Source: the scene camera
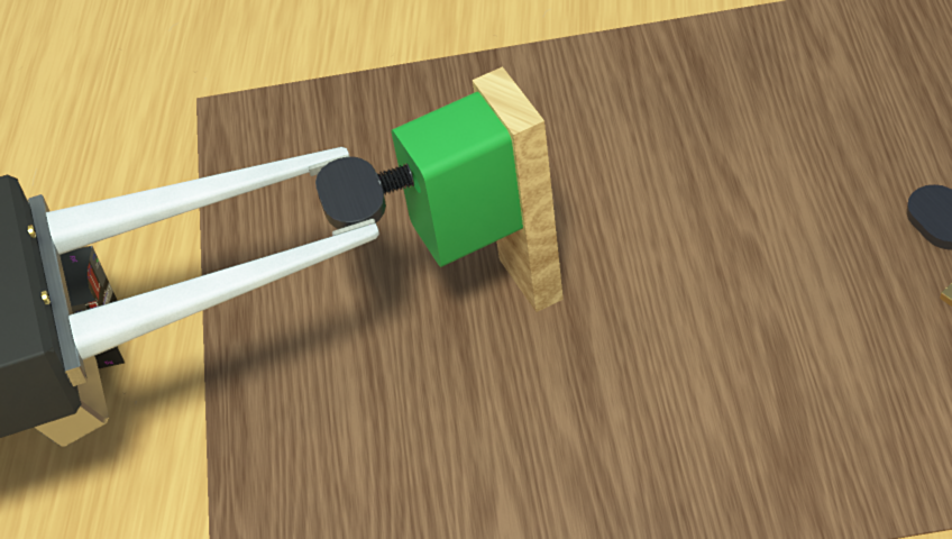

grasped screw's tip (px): (410, 174)
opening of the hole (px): (414, 180)
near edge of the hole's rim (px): (417, 179)
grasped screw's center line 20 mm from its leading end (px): (362, 189)
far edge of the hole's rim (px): (412, 182)
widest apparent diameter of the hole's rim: 27 px
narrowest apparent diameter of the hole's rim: 5 px
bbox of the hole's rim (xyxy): [408, 168, 420, 193]
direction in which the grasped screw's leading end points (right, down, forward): [0.94, -0.31, 0.12]
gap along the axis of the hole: 0.1 cm
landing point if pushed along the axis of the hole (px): (414, 172)

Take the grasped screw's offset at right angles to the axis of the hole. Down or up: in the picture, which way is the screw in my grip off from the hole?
up

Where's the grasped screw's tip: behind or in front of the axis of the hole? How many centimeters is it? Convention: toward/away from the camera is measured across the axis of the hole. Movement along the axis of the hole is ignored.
Unclear from this view: somewhere between 1.4 cm in front and 0.4 cm in front. A closer look or another angle would help.
